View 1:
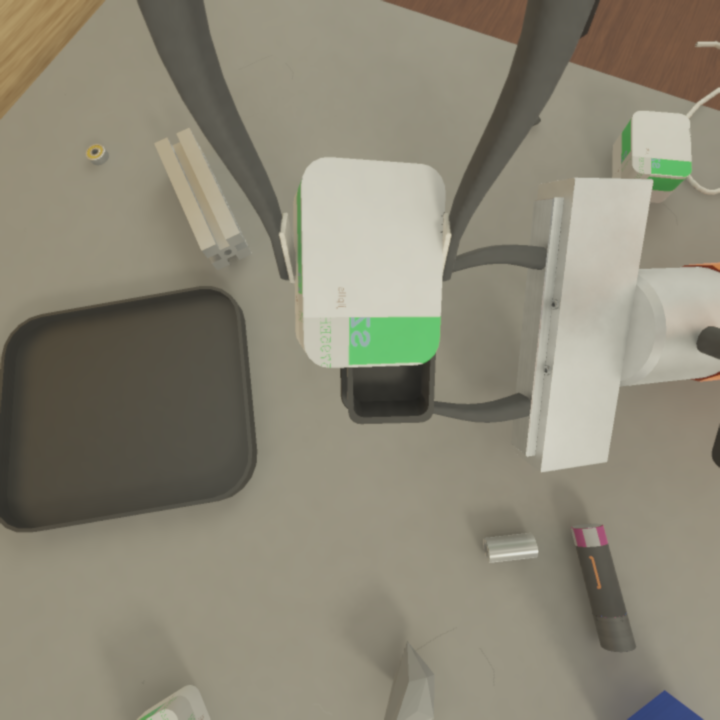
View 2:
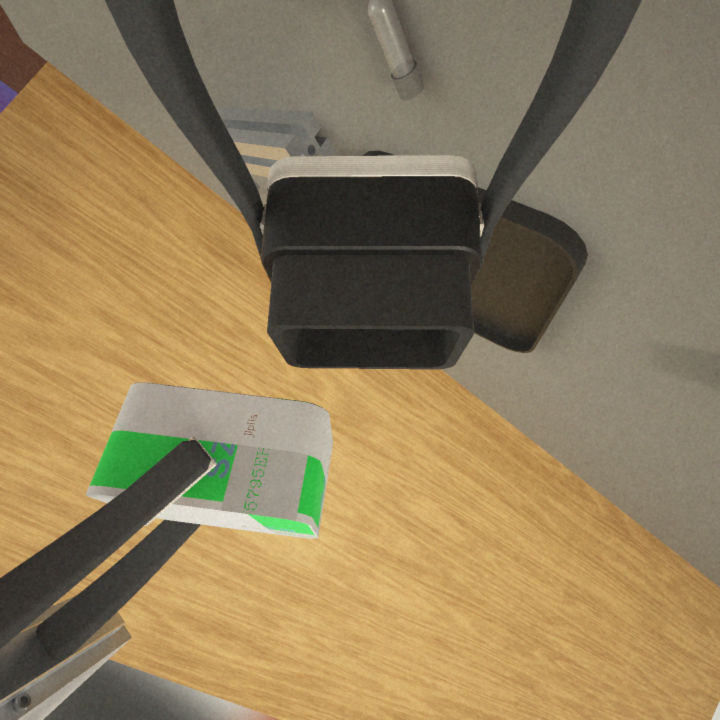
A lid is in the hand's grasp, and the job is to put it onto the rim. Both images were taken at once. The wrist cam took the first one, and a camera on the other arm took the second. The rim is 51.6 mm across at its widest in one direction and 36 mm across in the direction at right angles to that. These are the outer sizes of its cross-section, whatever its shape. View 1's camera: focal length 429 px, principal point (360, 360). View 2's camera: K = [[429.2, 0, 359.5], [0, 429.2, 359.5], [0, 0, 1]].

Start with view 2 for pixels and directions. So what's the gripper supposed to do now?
Swing the lid's back end 7 degrees right and 10 degrees away from the camera, pivoting on its leading end. Move the lid 3.6 cm right and 2.2 cm towards the camera. Then guide it straight on.
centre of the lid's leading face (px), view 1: (353, 270)
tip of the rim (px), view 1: (391, 365)
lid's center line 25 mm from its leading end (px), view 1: (371, 268)
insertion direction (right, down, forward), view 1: [-0.04, -0.27, 0.96]
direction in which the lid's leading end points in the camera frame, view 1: [-0.22, -0.17, 0.96]
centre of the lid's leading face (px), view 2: (240, 418)
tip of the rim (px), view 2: (370, 350)
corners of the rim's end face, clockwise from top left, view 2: (262, 325), (478, 326), (452, 369), (289, 368)
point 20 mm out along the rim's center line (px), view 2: (369, 422)
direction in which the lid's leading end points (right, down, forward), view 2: [0.12, -0.87, 0.47]
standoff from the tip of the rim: 1.7 cm
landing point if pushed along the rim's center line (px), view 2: (246, 365)
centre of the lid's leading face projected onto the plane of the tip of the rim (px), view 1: (352, 267)
